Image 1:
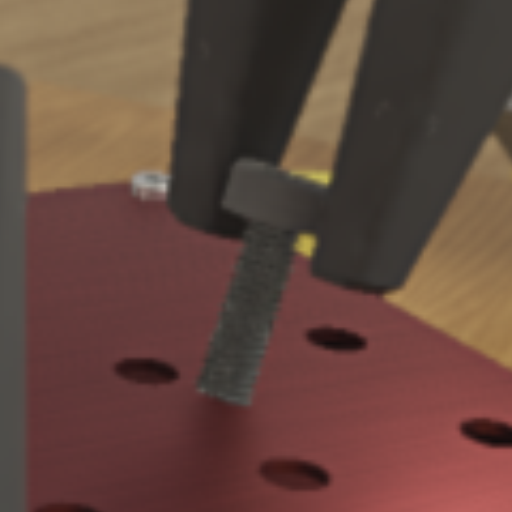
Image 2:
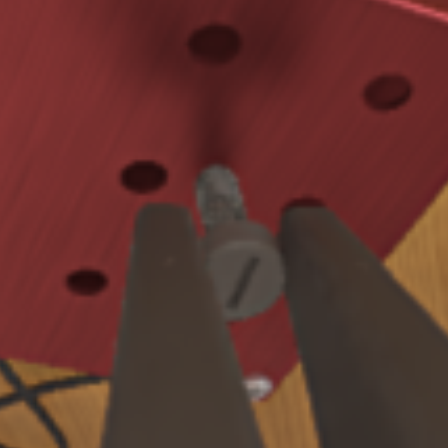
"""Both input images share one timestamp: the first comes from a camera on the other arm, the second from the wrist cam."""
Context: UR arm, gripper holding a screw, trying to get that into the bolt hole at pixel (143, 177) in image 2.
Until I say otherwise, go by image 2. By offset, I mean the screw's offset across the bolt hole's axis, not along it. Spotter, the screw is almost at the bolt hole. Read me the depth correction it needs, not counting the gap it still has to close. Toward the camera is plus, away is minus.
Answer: +1.8 mm
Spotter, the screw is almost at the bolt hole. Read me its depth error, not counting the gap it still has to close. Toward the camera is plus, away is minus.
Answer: -1.8 mm
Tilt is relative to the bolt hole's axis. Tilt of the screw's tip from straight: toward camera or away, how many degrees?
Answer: Away, 17°
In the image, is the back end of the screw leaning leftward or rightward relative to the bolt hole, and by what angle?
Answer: Rightward, 4°
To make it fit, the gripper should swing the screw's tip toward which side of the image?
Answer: Right
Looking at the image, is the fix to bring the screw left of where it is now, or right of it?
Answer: The fix is to bring it left.
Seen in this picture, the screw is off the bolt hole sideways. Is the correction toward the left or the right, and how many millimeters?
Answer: Toward the left, 9.5 mm
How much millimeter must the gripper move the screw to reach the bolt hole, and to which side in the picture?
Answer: 9.5 mm to the left
